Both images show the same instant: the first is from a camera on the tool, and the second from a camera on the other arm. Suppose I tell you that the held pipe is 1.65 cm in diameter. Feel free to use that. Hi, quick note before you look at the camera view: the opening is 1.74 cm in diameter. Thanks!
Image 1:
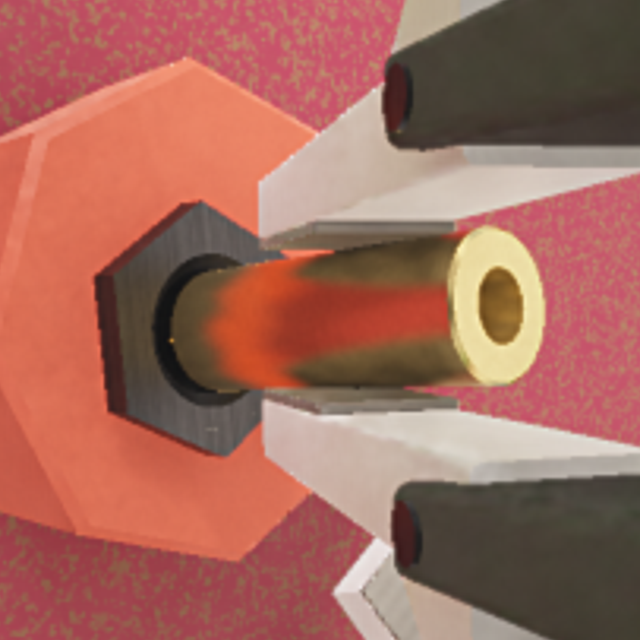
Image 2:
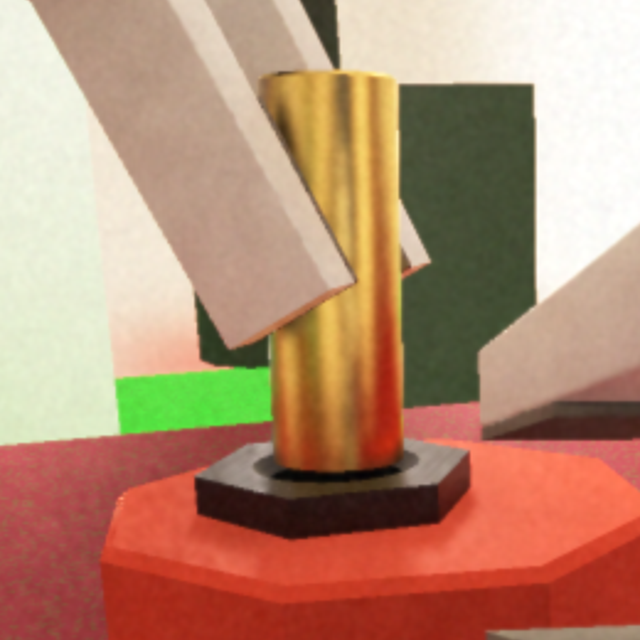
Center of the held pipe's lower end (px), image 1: (219, 330)
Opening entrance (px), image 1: (214, 330)
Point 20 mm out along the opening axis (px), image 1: (317, 329)
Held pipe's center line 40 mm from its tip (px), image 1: (456, 309)
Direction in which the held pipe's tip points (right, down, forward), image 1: [-0.64, 0.05, 0.76]
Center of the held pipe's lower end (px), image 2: (338, 458)
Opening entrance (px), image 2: (336, 462)
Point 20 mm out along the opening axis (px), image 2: (327, 303)
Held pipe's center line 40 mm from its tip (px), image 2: (328, 126)
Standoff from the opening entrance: 0.5 mm
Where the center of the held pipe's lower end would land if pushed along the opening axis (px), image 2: (339, 462)
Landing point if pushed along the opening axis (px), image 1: (217, 330)

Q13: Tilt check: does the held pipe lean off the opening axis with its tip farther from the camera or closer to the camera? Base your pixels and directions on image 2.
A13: Closer

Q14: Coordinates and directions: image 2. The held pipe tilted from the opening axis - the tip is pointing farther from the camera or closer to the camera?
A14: Closer

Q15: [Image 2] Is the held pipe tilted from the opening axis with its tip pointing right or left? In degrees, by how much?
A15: Left, 1 degree
